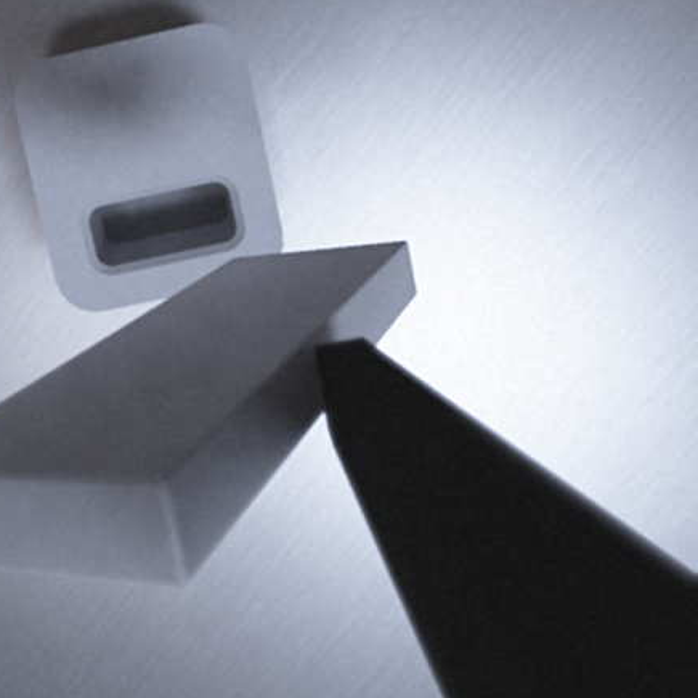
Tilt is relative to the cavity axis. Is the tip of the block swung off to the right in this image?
Yes.
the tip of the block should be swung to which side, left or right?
left
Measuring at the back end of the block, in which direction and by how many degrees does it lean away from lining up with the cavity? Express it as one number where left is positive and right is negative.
+26.5°
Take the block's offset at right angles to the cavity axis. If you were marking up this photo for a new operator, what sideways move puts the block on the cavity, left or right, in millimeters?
Left, 24.3 mm
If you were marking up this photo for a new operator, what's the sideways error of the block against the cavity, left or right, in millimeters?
Right, 24.3 mm
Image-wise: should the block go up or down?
Down
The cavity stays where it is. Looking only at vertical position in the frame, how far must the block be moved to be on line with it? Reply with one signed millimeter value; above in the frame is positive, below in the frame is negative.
-4.6 mm
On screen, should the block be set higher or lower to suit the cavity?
lower
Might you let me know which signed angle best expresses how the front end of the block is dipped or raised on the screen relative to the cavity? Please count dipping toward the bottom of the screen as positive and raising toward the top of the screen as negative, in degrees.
-4.3°
